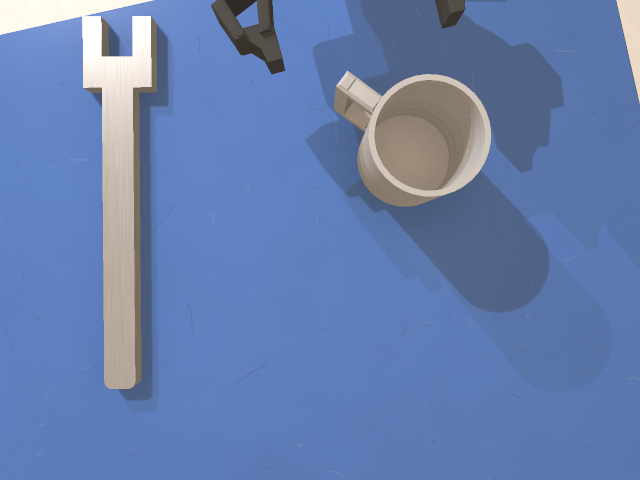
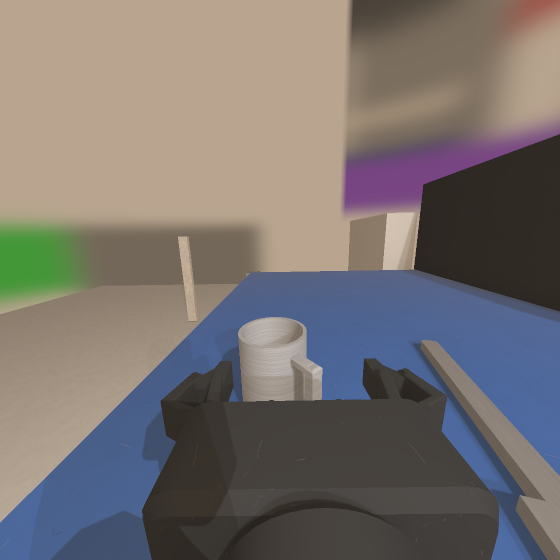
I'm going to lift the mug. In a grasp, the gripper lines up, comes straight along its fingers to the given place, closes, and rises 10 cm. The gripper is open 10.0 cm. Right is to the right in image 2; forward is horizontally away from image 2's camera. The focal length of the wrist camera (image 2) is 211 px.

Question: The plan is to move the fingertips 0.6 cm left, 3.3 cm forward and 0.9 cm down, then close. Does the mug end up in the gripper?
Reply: Yes.

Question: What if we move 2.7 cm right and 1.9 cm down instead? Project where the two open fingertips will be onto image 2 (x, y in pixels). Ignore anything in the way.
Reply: (268, 394) and (396, 392)

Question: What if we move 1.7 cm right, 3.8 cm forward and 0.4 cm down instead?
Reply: (259, 351) and (365, 349)
